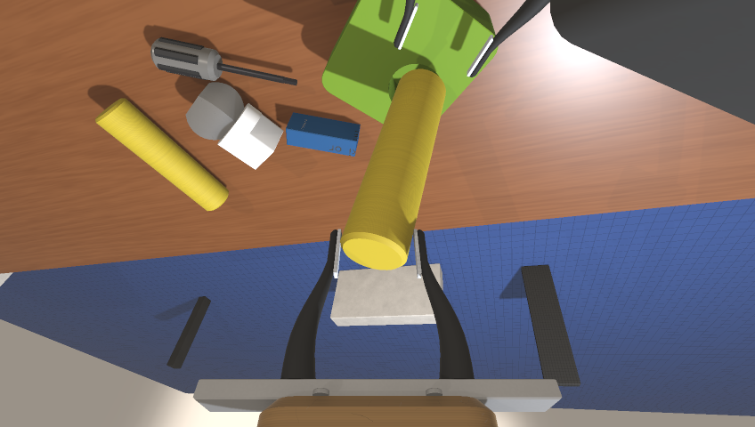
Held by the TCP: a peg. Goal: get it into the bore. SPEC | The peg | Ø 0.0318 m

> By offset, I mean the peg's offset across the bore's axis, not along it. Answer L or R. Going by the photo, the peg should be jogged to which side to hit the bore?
L

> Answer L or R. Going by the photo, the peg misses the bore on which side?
R

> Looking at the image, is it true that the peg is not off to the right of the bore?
No

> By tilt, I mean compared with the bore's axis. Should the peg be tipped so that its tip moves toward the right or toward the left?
Its tip should move toward the left.

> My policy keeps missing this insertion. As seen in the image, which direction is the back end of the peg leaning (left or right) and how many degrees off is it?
Left, 9 degrees

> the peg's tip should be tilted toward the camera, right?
no

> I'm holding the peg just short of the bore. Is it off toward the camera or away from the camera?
It's off toward the camera.

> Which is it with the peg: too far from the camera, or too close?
Too close to the camera, 4 mm.
